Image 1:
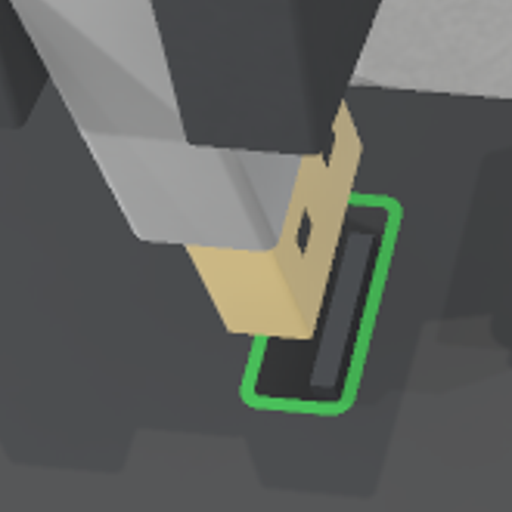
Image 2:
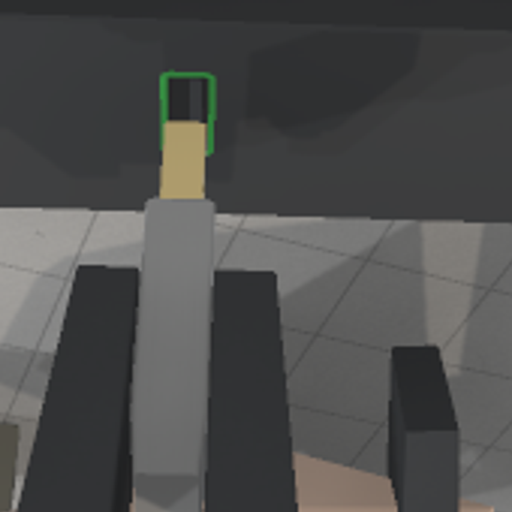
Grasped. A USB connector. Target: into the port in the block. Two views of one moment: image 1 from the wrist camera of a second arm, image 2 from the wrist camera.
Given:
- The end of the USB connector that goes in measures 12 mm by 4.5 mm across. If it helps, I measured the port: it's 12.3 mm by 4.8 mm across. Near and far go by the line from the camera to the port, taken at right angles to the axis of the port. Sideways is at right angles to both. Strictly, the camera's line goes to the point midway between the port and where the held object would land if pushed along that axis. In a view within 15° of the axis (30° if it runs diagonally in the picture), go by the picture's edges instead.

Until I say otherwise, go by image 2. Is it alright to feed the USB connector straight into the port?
Yes. It's lined up and straight, so guide it straight in.
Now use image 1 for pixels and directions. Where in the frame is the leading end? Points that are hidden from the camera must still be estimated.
(296, 238)
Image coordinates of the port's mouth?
(322, 300)
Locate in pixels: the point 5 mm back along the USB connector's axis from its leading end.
(275, 190)
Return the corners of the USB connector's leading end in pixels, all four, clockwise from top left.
(281, 137), (364, 145), (312, 342), (227, 333)
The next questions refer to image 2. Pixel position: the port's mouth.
(187, 114)
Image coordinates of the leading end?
(185, 157)
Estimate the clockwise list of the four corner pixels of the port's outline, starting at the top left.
(166, 75), (209, 77), (207, 151), (167, 150)
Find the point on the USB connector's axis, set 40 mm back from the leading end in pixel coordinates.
(167, 479)
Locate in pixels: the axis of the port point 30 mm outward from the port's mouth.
(175, 329)
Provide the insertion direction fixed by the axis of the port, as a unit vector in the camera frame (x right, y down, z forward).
[0.01, -0.72, 0.70]
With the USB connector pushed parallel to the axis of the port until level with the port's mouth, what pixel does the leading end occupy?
(187, 114)
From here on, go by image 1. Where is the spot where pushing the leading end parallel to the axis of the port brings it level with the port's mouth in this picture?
(323, 299)
